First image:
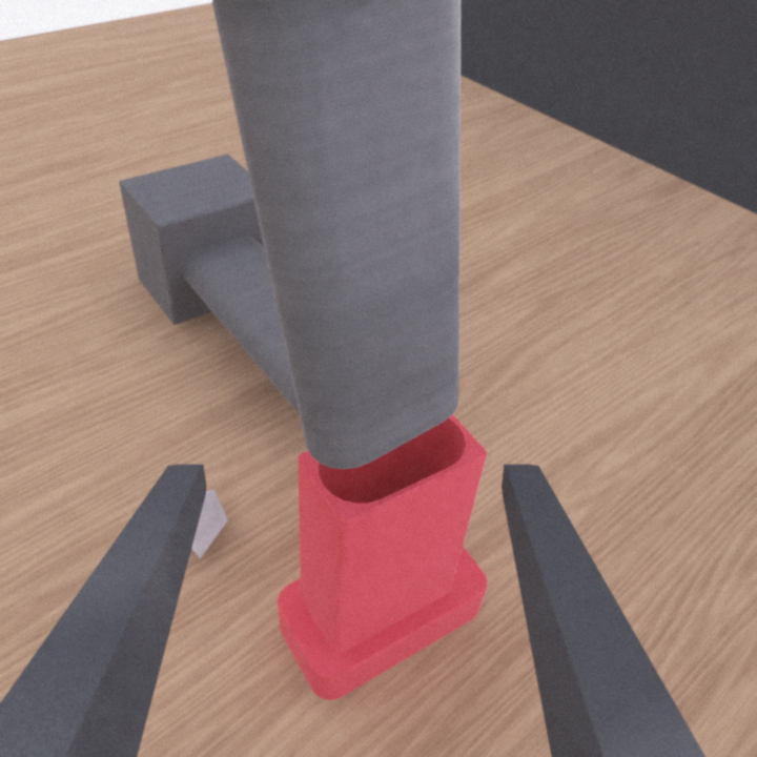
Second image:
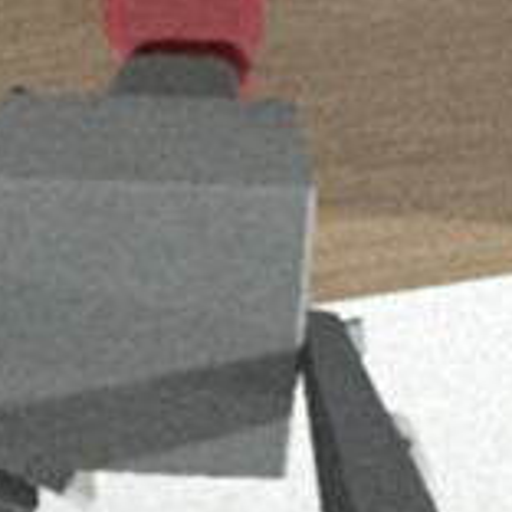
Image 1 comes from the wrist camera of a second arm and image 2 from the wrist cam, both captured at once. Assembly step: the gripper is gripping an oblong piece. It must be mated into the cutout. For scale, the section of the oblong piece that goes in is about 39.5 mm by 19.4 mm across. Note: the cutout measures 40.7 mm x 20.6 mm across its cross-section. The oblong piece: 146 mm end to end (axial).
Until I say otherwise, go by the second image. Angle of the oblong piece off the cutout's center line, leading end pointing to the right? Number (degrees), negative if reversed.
5

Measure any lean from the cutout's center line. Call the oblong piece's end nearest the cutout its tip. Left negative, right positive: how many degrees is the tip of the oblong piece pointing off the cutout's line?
5°

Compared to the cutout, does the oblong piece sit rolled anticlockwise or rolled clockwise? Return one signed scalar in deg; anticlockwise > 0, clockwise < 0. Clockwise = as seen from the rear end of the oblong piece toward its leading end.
2

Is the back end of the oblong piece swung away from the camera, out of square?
No
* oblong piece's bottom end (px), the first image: (383, 417)
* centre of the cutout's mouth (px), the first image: (393, 454)
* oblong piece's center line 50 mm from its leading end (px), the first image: (365, 232)
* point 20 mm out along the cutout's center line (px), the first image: (400, 399)
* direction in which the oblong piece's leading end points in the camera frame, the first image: [0.07, 0.73, 0.68]
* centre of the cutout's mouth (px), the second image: (187, 68)
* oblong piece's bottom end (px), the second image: (176, 86)
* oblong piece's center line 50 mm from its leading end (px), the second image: (165, 140)
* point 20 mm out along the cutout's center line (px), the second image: (191, 90)
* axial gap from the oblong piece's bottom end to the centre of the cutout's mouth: 16 mm
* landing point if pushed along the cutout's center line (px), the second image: (173, 68)
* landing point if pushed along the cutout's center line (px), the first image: (379, 461)

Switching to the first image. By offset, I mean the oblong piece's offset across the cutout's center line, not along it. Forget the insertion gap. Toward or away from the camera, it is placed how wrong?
Too much toward the camera

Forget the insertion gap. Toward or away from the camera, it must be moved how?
Away from the camera
